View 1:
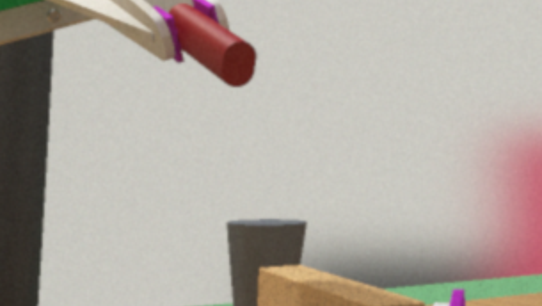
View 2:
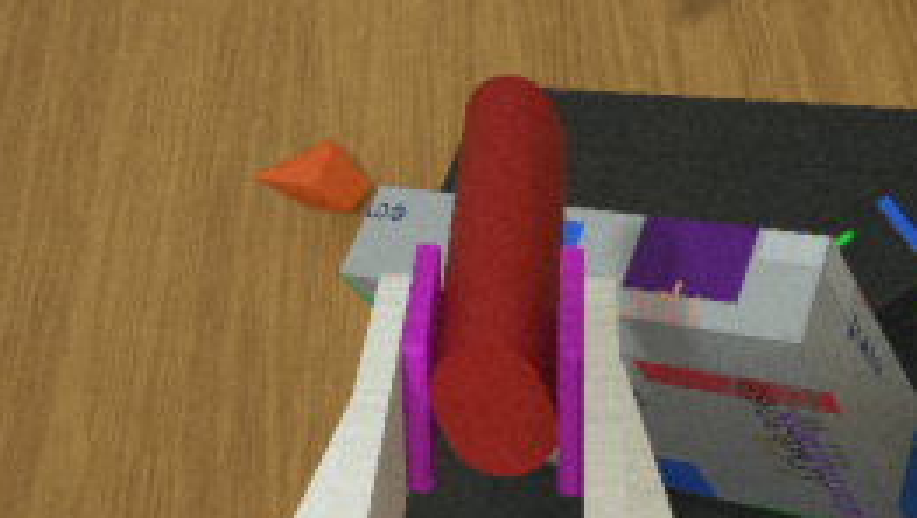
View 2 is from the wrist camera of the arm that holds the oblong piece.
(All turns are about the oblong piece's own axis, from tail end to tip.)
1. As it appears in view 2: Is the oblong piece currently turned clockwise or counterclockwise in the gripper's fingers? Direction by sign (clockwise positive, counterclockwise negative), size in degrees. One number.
-20
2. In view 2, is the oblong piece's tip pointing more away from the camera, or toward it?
Away
